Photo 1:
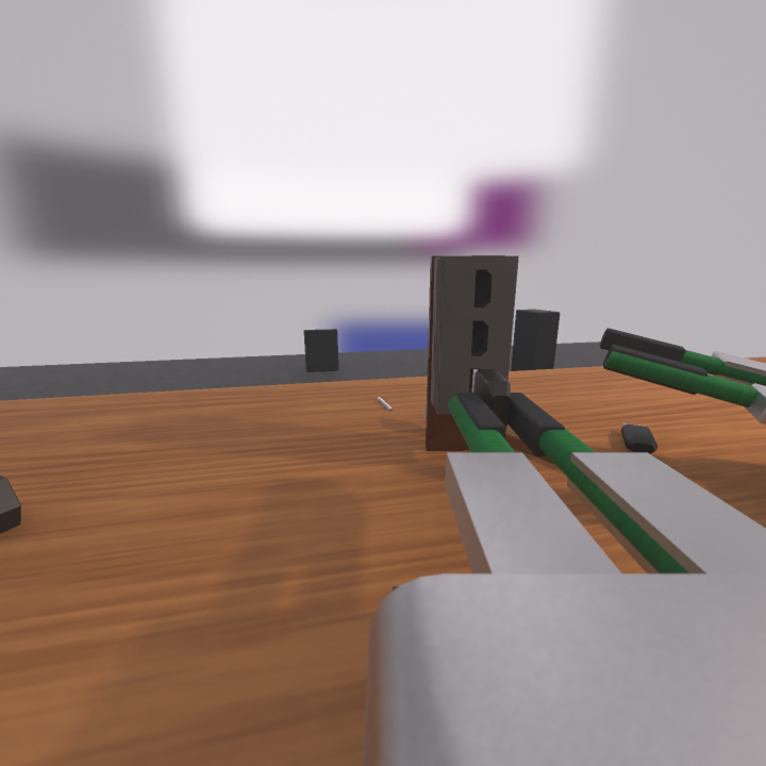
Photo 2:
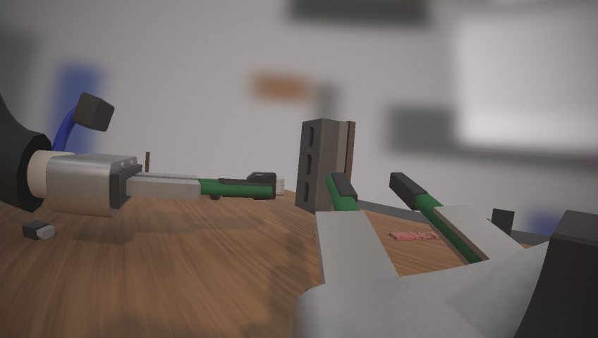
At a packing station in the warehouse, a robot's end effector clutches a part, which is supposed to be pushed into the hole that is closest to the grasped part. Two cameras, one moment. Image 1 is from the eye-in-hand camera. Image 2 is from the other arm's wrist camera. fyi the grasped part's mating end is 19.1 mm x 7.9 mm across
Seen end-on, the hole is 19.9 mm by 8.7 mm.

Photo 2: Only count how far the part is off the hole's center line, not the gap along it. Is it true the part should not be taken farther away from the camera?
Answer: Yes
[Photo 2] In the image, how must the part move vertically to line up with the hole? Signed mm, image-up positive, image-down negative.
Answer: -6 mm
